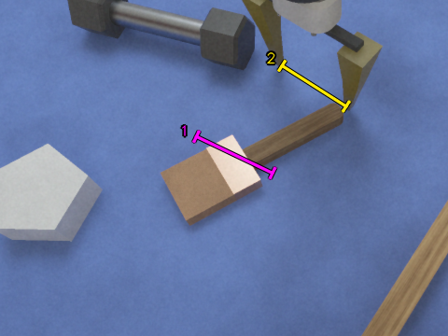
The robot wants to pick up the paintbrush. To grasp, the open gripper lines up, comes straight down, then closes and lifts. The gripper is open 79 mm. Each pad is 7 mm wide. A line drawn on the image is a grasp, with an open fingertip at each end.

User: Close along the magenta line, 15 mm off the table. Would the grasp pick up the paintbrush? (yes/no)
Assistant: no
